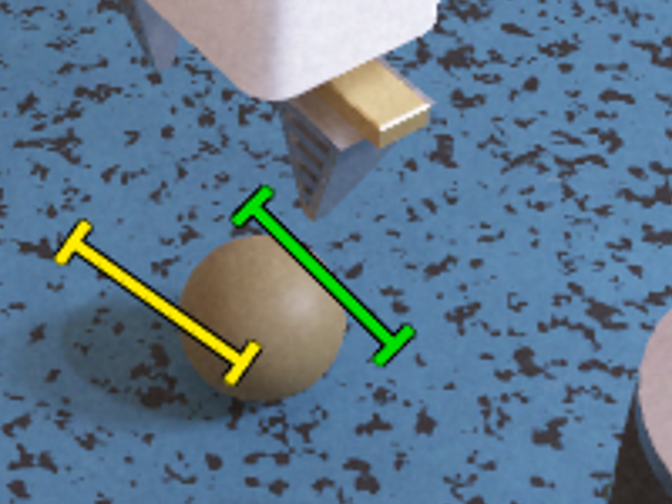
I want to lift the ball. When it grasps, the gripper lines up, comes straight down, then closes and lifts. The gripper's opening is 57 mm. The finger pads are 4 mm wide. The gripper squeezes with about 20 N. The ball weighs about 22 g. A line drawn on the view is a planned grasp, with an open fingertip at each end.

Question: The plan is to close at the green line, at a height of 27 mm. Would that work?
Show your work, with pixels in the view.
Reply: Open fingertips: [252, 205] and [393, 345]
Way in: clear.
The fingers overlap it by 7 mm from their tips.
They meet a corner or a slope.
That's too steep for friction to hold.
Answer: No
